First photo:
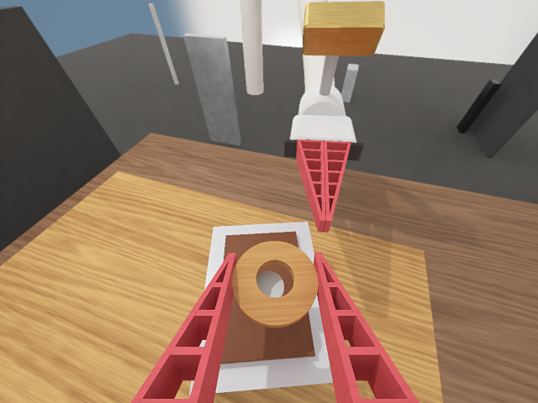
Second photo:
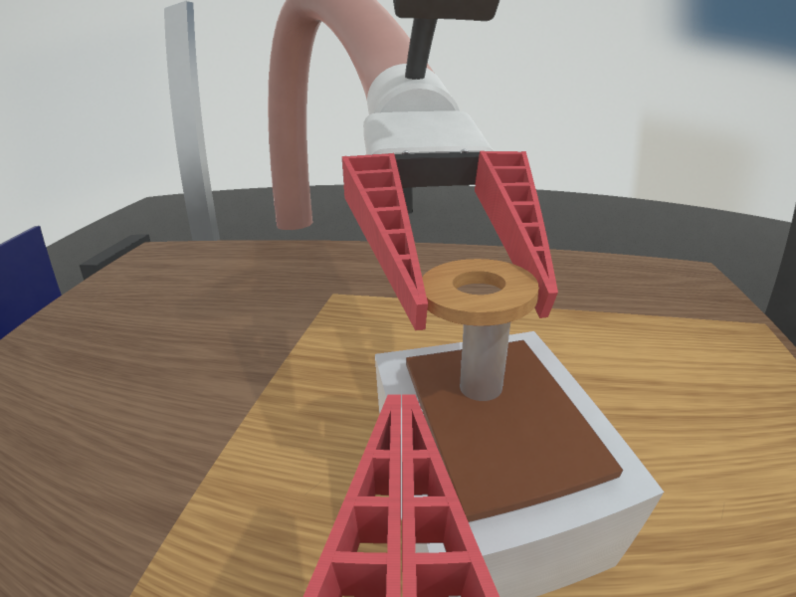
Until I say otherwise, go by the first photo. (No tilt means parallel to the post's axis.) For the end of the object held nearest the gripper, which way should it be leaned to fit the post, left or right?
left
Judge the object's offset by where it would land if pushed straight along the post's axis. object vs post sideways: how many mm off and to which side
5 mm, right
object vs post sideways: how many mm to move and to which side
5 mm, left
